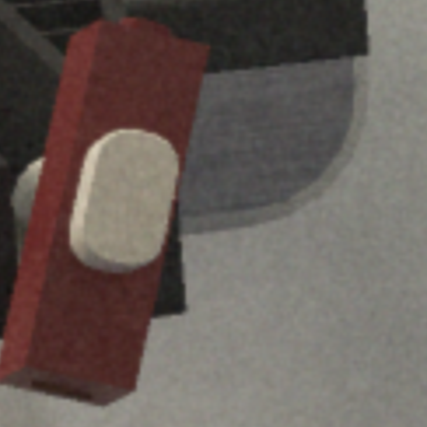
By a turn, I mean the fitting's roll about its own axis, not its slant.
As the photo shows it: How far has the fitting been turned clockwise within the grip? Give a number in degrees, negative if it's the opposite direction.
20
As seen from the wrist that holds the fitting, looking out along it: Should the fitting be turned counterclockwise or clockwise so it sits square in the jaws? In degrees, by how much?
clockwise, 20°
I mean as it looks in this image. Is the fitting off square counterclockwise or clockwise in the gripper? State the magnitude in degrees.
clockwise, 20°
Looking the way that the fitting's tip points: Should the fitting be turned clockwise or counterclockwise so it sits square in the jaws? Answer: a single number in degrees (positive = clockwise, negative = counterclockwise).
20
